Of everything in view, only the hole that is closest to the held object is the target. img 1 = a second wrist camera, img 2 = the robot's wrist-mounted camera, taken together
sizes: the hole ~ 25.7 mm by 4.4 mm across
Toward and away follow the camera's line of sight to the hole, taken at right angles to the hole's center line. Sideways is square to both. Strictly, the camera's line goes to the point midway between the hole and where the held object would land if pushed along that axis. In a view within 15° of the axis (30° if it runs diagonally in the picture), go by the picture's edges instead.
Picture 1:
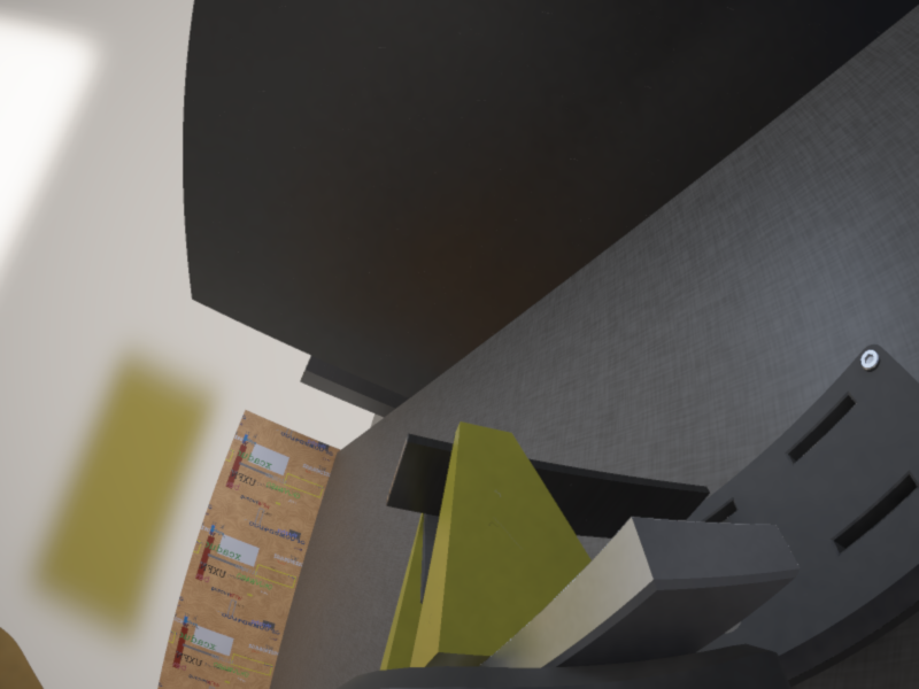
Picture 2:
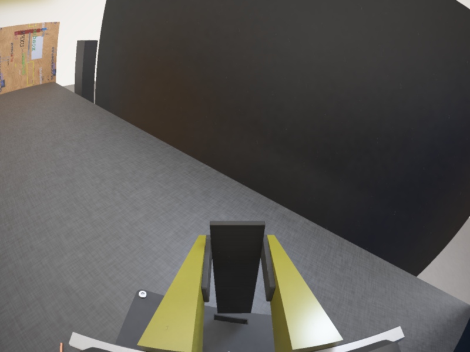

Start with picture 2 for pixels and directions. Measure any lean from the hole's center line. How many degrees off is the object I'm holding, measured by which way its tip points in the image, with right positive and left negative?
10°

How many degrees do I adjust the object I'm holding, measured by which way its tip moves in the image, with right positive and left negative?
-10°

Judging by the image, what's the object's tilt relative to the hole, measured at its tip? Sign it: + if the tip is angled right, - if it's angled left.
10°

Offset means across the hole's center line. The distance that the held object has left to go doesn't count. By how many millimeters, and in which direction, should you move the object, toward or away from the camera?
1.6 mm toward the camera

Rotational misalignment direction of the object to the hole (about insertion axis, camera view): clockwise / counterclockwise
counterclockwise

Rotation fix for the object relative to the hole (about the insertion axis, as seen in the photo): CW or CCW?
CW

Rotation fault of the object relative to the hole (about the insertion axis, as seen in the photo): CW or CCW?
CCW

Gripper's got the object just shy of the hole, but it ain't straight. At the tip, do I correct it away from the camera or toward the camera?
Toward

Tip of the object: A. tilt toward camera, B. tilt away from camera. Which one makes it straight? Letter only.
A
